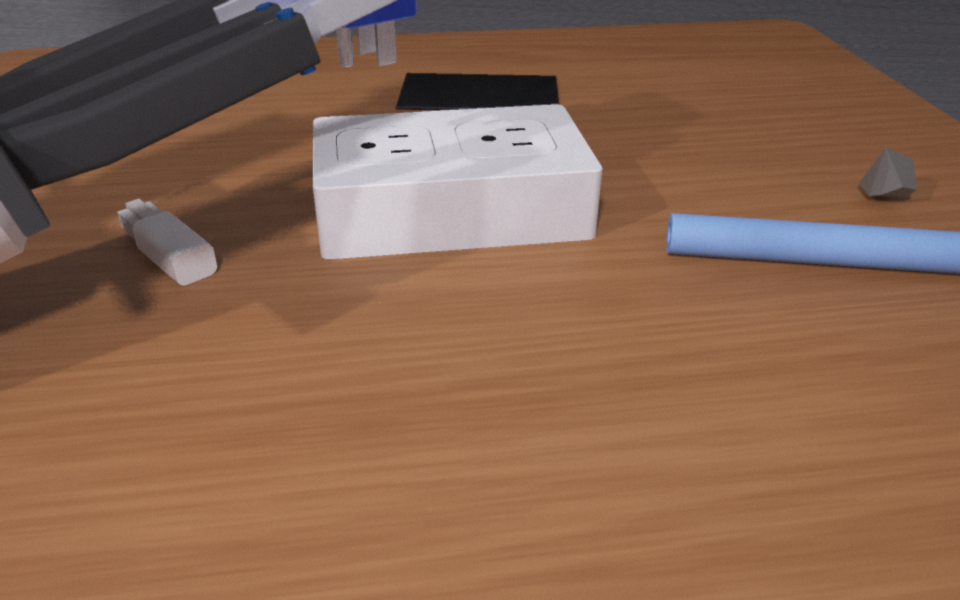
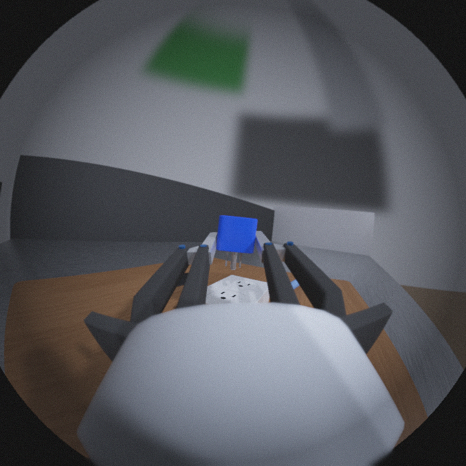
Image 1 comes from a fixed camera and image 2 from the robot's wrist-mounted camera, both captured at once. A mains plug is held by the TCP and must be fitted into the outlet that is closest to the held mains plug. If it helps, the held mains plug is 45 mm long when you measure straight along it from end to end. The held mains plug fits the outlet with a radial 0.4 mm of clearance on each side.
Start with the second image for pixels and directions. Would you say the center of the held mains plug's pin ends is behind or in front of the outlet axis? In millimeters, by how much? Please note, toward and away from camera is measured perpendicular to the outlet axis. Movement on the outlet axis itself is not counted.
8 mm in front
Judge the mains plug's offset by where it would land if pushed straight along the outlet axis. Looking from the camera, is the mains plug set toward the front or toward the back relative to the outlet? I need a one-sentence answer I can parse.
It is set toward the front.
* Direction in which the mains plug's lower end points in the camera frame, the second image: [-0.10, 0.99, 0.04]
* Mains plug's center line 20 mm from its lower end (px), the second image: [235, 245]
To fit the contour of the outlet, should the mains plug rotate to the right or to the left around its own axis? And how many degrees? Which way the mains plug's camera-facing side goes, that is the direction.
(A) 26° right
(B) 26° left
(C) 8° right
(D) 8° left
B
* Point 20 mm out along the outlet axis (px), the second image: [228, 277]
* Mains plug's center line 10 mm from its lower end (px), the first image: [360, 30]
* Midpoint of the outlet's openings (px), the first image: [385, 144]
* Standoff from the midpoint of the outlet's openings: 32 mm
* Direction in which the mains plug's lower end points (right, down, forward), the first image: [0.00, 0.82, 0.57]
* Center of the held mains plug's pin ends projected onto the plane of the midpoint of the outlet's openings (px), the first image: [369, 153]
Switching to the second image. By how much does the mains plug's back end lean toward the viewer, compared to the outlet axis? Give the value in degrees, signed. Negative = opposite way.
0
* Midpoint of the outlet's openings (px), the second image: [226, 296]
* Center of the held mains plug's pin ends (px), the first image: [363, 61]
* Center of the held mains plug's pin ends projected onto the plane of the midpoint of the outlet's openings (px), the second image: [229, 299]
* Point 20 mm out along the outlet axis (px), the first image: [381, 89]
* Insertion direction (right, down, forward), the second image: [-0.10, 0.99, 0.04]
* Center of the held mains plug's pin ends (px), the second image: [232, 267]
